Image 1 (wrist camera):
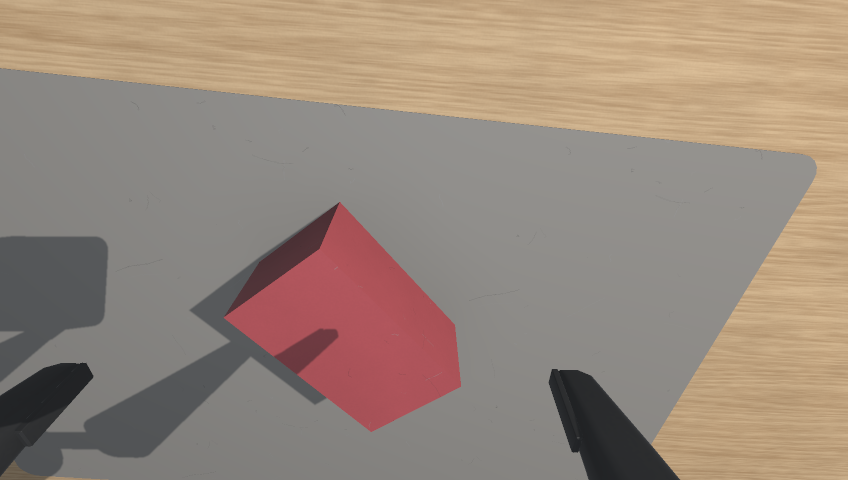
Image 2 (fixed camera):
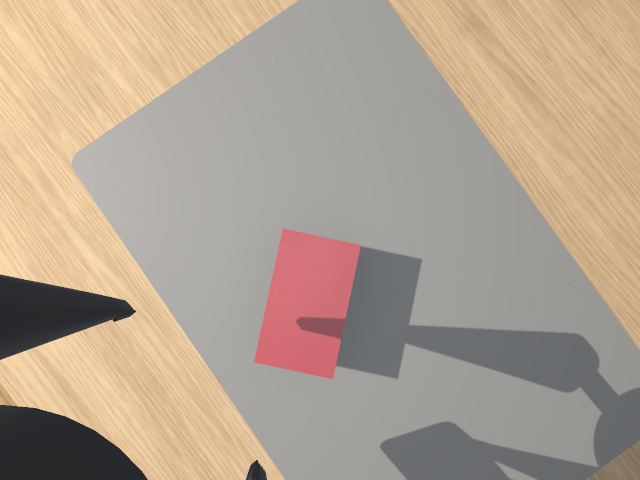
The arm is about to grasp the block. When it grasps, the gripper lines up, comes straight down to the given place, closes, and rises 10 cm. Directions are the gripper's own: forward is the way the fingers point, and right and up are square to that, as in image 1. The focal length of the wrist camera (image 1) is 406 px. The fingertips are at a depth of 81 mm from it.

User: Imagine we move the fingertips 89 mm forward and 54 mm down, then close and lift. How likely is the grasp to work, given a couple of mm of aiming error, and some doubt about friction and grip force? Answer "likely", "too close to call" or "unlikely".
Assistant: too close to call

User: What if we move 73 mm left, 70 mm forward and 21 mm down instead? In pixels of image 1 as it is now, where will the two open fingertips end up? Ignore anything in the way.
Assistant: (47, 261) and (293, 265)

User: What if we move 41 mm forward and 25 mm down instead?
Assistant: (214, 325) and (500, 329)

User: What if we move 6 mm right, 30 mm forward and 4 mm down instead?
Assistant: (200, 292) and (540, 297)
